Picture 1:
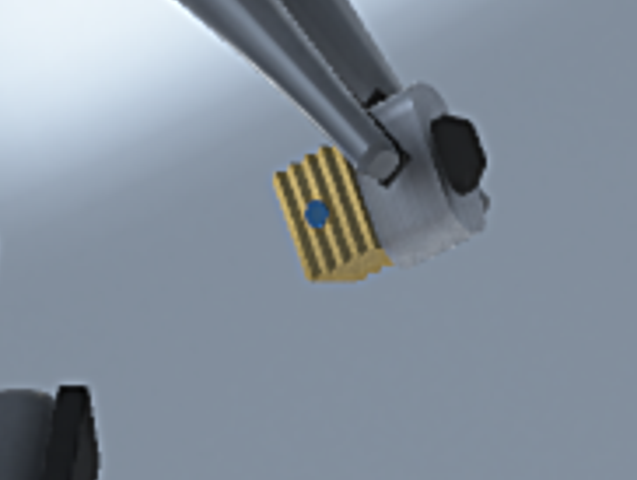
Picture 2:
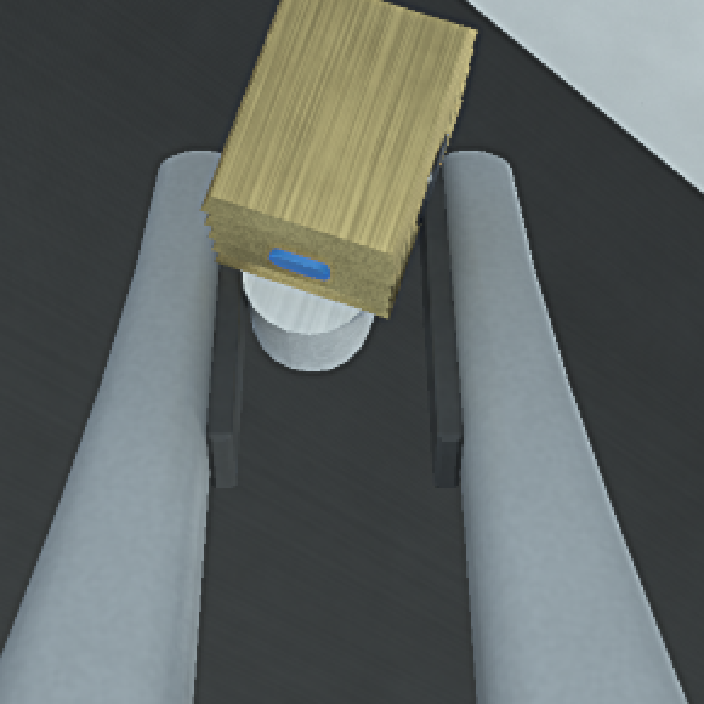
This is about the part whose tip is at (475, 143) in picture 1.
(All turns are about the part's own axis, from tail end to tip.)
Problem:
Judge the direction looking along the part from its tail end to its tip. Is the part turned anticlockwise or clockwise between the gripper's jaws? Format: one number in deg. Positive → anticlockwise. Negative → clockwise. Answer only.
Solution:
-19

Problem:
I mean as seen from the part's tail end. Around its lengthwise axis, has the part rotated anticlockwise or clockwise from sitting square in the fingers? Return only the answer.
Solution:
Clockwise

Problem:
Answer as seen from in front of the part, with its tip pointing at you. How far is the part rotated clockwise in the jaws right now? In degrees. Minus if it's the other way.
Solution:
-19
